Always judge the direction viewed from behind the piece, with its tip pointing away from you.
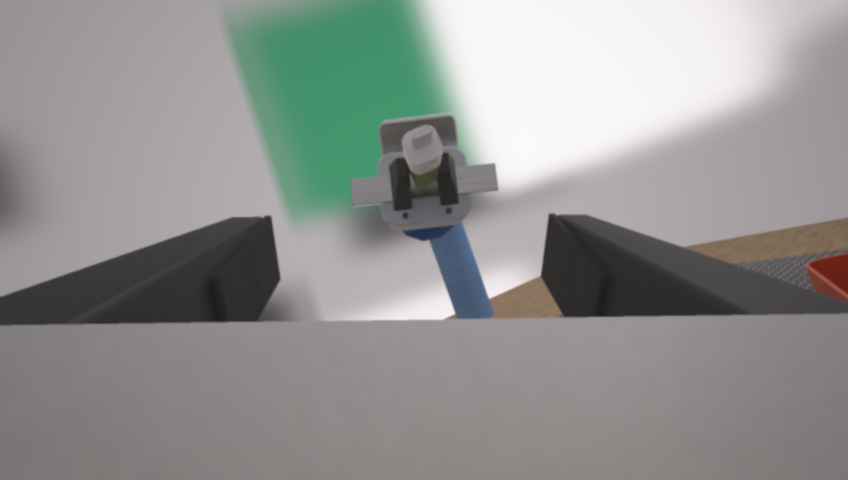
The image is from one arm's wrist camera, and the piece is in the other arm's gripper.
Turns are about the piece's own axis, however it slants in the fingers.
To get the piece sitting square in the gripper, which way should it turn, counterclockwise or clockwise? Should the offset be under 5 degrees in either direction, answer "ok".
counterclockwise
